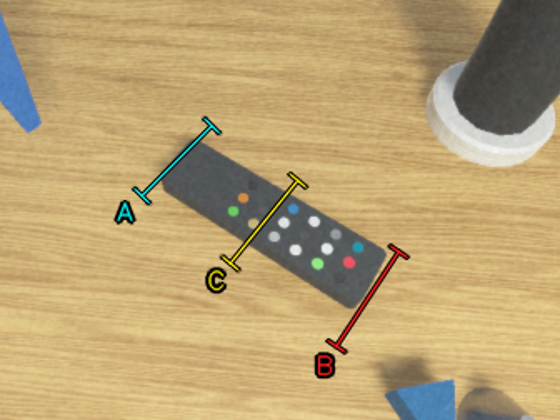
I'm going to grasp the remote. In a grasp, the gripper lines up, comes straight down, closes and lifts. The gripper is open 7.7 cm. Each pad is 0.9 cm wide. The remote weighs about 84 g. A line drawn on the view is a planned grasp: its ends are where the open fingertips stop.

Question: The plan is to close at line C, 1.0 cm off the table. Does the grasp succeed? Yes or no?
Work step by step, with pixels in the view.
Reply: Open fingertips: (230, 263) and (297, 180)
Way in: clear.
The fingers overlap it by 0.7 cm from their tips.
Width at the pads: 4.1 cm
Once gripped, the pads press on it head-on.
Weight: about 84 g
Center of mass: (267, 218), 0.1 cm horizontally from the middle of where it's gripped
The pads can hold that.
Answer: Yes
